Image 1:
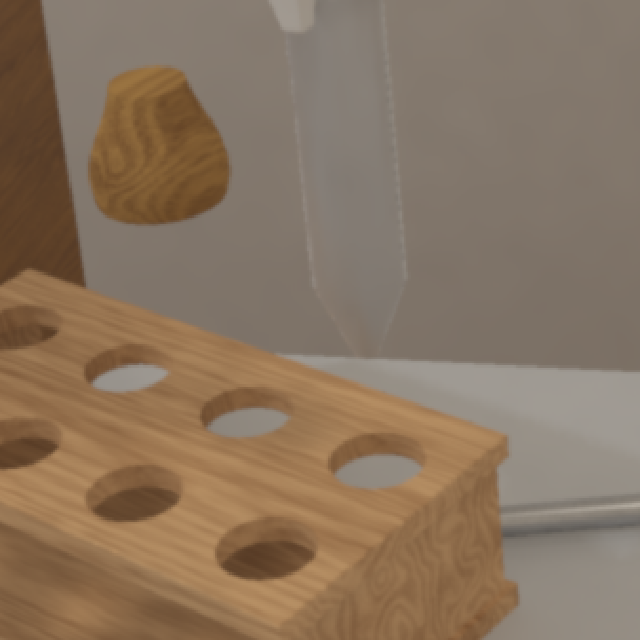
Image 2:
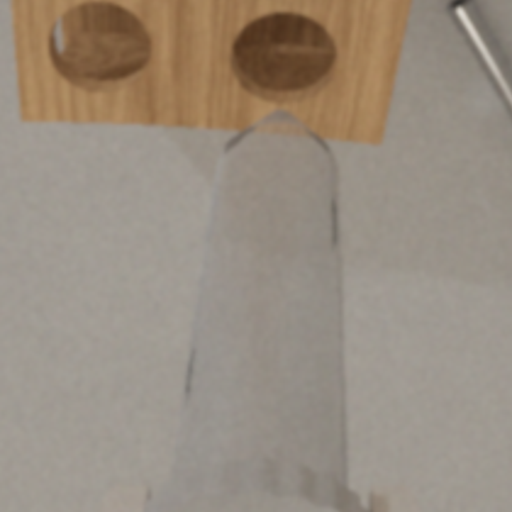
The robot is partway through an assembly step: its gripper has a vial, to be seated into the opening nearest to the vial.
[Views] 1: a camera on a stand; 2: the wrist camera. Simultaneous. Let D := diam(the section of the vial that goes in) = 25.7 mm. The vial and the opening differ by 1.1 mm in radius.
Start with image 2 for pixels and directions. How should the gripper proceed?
It's lined up and straight, so slide it straight in.
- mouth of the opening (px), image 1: (377, 460)
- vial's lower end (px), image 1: (366, 353)
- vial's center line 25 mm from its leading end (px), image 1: (359, 273)
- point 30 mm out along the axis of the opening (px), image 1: (368, 368)
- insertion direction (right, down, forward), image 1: [0.10, 0.90, 0.42]
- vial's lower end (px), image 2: (280, 121)
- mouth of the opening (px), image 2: (284, 59)
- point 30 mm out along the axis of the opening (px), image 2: (280, 112)
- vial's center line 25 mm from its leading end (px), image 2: (276, 179)
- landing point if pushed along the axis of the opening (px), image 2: (285, 58)
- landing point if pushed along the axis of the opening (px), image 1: (377, 459)
